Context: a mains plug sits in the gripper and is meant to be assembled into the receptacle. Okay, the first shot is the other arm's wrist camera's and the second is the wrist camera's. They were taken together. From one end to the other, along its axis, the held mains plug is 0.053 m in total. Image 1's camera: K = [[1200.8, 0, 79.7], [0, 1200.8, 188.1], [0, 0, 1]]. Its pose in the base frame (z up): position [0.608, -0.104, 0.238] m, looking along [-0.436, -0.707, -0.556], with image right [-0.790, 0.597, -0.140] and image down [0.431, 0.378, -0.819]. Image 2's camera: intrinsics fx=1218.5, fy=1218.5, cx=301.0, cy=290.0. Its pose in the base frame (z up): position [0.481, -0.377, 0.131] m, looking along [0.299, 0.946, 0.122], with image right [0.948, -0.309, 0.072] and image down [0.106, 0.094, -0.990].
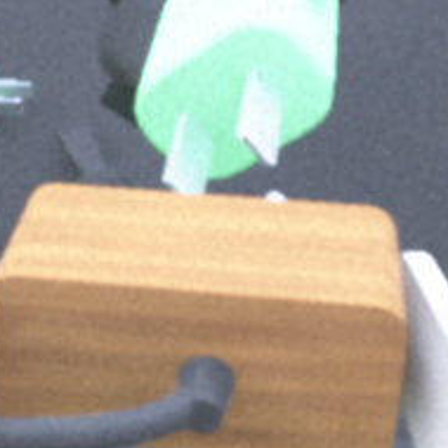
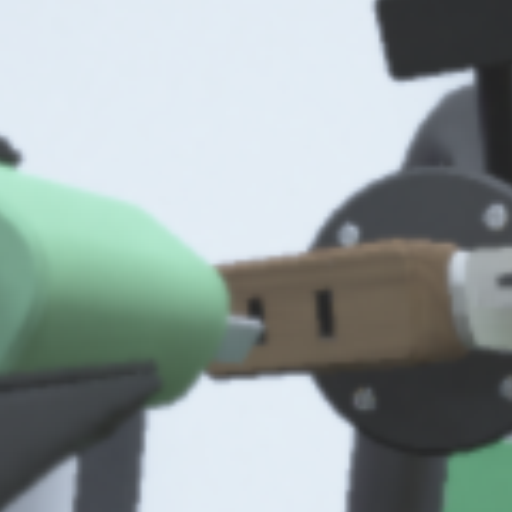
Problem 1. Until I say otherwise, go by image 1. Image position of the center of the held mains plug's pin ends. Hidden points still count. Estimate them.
(218, 173)
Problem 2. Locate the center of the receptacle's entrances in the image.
(221, 269)
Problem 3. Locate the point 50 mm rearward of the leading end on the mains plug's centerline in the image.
(248, 13)
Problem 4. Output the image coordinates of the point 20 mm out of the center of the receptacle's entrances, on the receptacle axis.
(232, 192)
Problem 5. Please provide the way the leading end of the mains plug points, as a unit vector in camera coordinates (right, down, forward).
[-0.20, 0.55, -0.81]
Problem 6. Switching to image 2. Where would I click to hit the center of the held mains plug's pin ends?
(221, 317)
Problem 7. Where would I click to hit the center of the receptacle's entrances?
(290, 317)
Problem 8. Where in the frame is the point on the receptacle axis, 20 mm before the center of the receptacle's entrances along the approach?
(224, 321)
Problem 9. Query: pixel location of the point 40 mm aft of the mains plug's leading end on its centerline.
(26, 284)
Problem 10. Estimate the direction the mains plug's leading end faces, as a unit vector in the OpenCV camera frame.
[0.50, 0.11, 0.86]
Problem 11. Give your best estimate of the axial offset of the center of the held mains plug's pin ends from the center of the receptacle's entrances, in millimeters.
24.4 mm
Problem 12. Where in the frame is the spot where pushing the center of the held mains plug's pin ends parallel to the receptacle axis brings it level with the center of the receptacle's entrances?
(302, 313)
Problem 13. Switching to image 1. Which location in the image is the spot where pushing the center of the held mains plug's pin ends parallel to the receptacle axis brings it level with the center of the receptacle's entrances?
(202, 264)
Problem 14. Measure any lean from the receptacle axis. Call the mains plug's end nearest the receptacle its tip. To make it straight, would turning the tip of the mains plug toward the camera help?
Yes
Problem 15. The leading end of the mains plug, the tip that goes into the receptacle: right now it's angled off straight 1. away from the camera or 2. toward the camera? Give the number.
1
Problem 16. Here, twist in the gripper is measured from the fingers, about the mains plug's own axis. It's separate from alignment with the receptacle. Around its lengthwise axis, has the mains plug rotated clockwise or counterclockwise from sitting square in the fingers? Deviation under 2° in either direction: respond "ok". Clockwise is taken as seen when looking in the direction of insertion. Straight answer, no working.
Counterclockwise
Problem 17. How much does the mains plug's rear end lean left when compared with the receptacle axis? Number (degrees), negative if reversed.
-1
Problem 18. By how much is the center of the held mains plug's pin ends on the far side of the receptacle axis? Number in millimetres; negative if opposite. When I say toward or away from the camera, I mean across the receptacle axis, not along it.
-0.3
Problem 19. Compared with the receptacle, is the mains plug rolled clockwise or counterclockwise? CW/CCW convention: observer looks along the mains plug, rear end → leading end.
Clockwise
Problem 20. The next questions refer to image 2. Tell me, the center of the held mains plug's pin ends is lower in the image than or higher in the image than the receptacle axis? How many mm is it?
Higher, 0.6 mm
